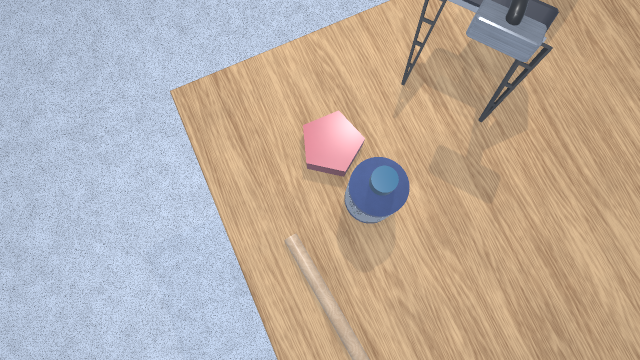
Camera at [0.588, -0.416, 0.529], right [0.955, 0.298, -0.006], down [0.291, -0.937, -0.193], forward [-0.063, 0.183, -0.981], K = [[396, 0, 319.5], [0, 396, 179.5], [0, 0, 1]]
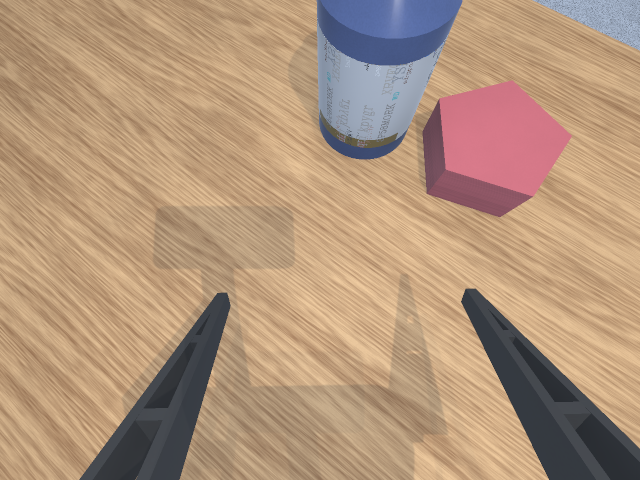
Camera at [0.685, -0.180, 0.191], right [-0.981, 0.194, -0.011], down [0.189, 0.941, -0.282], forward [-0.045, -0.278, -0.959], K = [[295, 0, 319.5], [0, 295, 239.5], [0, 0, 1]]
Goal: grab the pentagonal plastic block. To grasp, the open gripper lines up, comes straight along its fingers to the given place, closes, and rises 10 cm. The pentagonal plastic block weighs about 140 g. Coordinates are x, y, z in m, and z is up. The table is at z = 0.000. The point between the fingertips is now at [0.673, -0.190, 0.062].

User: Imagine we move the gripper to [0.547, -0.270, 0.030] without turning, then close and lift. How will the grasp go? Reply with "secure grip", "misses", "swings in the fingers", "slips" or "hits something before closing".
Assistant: secure grip
